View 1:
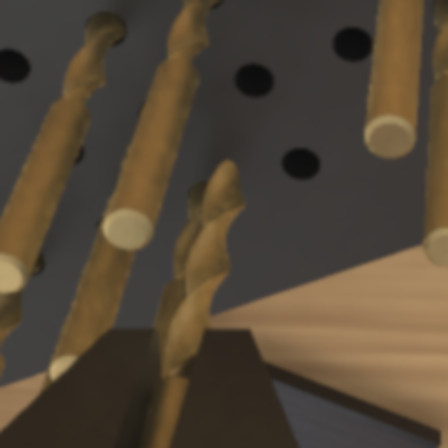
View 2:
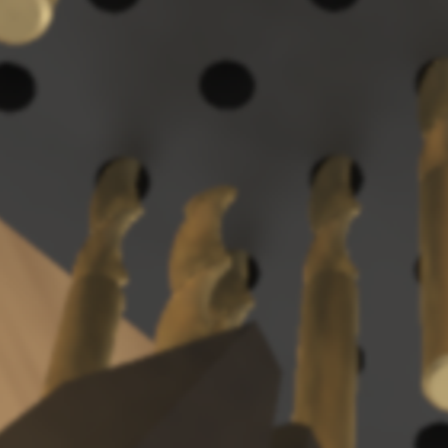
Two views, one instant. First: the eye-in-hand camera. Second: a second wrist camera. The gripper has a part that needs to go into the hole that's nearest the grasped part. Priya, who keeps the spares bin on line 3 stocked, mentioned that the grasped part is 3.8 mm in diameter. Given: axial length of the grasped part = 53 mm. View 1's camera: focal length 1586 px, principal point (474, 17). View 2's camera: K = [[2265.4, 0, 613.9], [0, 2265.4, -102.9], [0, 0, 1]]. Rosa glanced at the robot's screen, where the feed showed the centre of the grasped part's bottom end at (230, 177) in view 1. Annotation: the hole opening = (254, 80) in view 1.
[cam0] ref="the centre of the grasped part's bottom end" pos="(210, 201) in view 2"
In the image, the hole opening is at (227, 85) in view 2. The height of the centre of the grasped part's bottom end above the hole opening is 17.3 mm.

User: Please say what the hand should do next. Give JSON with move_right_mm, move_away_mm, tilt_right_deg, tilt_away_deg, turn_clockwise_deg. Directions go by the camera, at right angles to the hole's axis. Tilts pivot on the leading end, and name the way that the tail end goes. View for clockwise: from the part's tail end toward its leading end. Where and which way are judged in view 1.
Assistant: {"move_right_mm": 0.1, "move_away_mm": -0.1, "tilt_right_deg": 0, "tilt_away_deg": 0, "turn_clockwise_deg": 0}
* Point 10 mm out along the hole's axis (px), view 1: (241, 133)
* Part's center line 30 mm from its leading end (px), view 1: (176, 400)
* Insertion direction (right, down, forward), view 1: [0.00, -0.48, 0.88]
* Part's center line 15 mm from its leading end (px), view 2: (190, 322)
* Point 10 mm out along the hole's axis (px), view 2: (217, 148)
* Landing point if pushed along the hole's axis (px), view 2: (228, 86)
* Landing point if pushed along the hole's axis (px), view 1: (253, 81)
